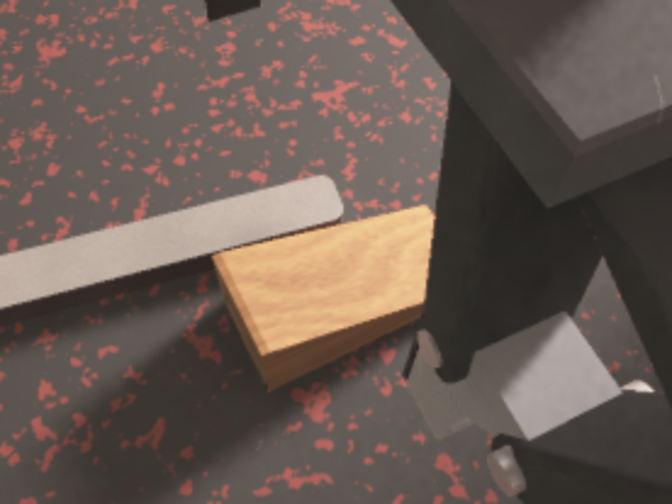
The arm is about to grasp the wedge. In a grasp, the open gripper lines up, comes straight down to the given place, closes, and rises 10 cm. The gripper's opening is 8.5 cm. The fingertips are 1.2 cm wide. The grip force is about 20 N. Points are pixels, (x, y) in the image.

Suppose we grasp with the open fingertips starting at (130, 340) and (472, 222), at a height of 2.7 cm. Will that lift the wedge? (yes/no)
no
